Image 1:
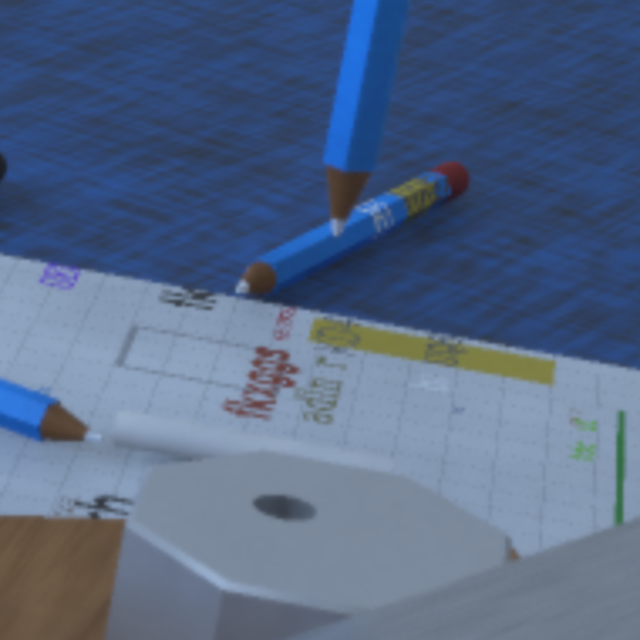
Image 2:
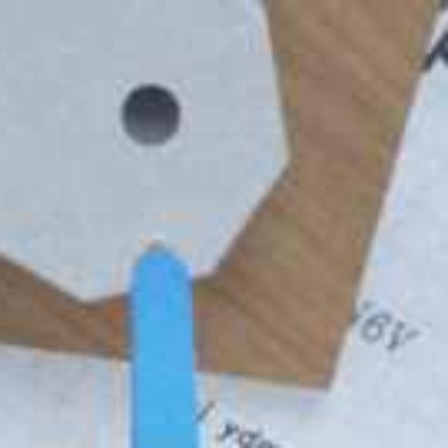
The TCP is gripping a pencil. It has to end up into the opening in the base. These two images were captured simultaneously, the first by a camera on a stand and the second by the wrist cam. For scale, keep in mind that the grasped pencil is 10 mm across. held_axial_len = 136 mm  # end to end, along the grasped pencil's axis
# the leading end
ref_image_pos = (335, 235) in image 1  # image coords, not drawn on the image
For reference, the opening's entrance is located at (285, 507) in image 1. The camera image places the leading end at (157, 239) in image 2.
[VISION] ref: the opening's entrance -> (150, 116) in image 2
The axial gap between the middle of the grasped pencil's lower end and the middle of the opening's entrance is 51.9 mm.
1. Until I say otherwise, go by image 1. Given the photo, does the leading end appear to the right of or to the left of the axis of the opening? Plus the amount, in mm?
0.8 mm left
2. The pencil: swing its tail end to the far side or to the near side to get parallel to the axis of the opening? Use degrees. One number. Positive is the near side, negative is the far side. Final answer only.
0
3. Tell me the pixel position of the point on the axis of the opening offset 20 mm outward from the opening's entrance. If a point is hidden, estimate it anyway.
(305, 405)
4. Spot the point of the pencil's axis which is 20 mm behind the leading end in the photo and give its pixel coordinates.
(357, 124)
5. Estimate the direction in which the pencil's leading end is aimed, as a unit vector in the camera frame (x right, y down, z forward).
[-0.09, 0.88, 0.47]
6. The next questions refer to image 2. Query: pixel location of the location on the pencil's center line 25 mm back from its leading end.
(160, 314)
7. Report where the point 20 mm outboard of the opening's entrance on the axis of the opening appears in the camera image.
(152, 161)
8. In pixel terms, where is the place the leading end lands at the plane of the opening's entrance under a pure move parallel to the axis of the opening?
(152, 111)
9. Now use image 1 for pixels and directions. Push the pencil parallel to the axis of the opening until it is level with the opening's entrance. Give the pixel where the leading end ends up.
(280, 507)
